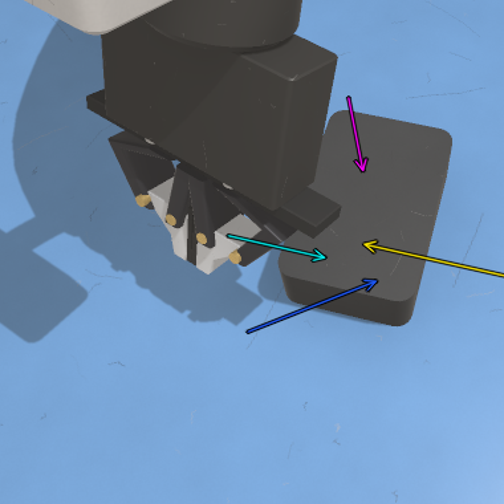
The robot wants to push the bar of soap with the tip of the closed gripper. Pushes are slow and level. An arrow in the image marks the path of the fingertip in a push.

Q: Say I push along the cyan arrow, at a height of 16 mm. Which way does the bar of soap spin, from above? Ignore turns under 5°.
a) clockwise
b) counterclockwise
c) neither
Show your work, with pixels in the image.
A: The push goes from [228, 235] to [324, 257].
In the image, it goes mostly right.
The center of mass is at [369, 214].
The push's line passes below the center of mass.
Pushing right, below the center of mass, turns it counterclockwise.
Answer: b
